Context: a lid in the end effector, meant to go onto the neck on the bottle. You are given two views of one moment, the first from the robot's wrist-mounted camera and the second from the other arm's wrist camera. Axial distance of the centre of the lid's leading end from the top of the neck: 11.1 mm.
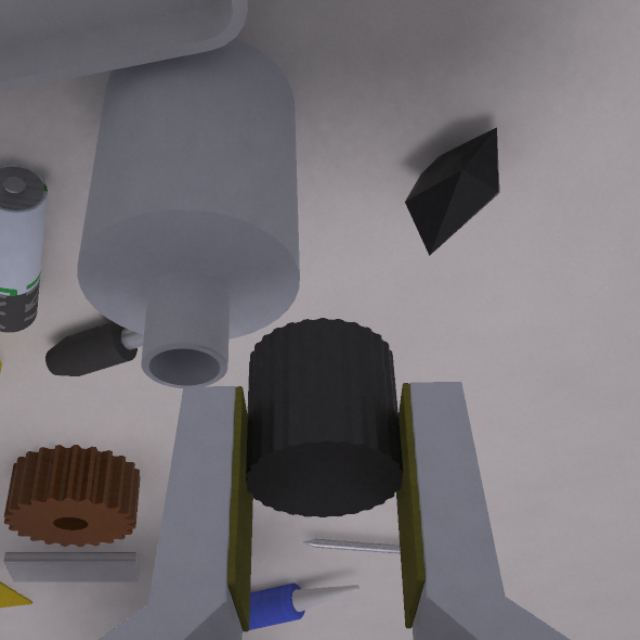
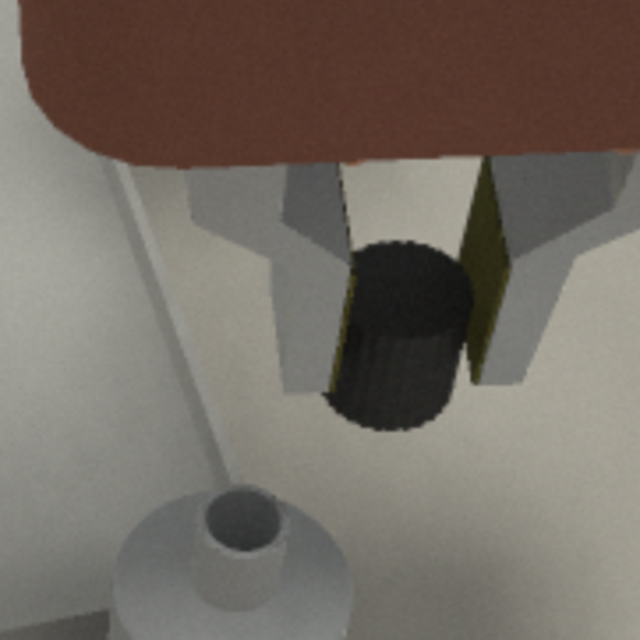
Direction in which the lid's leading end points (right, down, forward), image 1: [-0.02, -0.76, 0.65]
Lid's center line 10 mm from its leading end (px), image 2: (394, 336)
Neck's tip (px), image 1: (184, 367)
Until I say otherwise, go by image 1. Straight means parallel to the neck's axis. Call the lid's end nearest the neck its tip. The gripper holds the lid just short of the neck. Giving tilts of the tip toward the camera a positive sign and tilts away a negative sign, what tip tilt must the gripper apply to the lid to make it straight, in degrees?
+4°
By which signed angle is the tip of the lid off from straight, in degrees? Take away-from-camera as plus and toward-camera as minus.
+4°
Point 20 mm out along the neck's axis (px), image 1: (177, 475)
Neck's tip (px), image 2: (243, 520)
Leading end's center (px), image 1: (321, 362)
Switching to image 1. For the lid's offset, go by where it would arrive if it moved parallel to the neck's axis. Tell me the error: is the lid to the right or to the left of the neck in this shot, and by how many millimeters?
To the right, 21.9 millimeters
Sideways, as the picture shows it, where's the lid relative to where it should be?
Too far right
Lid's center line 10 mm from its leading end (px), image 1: (323, 420)
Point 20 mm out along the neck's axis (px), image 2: (256, 440)
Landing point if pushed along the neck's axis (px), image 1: (318, 302)
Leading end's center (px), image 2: (385, 382)
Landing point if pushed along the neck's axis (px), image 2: (374, 427)
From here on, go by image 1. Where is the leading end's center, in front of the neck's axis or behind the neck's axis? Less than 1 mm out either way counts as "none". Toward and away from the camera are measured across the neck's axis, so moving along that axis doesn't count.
In front
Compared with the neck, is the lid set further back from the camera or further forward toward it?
Further forward
